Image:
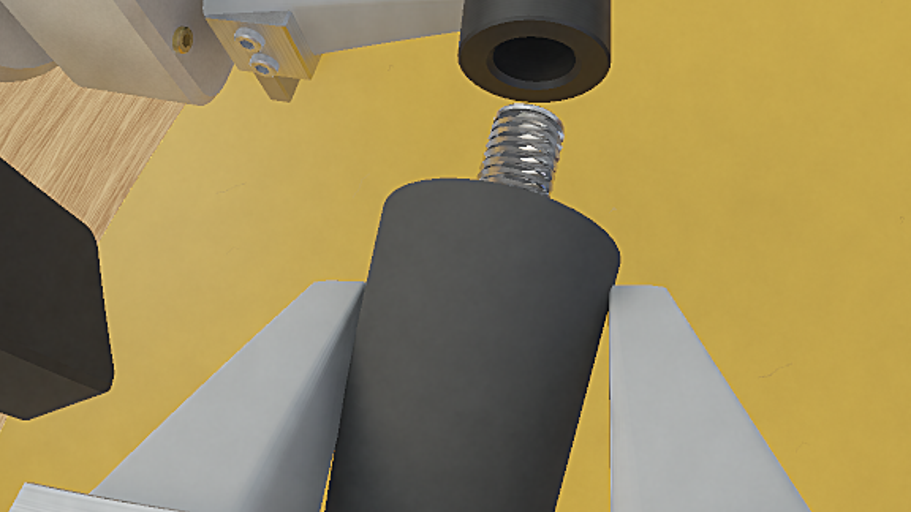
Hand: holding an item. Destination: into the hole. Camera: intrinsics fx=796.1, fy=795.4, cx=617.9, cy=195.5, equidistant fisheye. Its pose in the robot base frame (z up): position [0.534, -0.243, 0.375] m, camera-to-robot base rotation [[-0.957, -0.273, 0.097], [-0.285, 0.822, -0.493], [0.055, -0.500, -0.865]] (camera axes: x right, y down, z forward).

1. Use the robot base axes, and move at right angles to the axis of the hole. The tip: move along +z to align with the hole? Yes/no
yes
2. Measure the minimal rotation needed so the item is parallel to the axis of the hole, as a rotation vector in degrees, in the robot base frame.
[-4, 0, 9]
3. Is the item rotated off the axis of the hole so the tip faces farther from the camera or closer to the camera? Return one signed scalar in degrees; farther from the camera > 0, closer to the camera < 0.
+3
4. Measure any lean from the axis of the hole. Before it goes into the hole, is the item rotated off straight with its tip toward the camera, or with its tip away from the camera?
It's rotated with its tip away from the camera.
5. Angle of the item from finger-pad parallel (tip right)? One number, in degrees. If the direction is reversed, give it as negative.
+9
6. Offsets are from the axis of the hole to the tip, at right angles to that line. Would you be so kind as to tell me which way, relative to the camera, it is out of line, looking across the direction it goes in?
Away from the camera
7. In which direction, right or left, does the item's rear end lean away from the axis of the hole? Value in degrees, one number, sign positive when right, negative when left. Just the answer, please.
-10
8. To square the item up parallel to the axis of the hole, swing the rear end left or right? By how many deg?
right, 10 deg
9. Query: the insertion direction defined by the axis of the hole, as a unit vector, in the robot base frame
[0.29, -0.95, 0.09]
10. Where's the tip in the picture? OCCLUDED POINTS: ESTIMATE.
[530, 123]
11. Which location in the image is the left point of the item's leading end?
[495, 116]
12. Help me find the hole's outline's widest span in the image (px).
83 px
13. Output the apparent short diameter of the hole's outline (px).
46 px
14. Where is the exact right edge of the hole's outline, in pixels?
[575, 66]
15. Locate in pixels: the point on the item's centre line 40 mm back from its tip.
[459, 413]
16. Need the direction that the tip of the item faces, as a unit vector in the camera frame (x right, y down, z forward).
[0.15, -0.86, 0.48]
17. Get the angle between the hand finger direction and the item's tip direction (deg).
31 deg
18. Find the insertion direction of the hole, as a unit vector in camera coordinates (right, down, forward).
[-0.01, -0.91, 0.42]
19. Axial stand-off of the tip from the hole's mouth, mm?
6.8 mm
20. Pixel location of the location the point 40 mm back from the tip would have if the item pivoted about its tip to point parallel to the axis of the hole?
[518, 424]
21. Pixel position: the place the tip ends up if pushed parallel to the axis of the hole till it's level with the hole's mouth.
[532, 80]
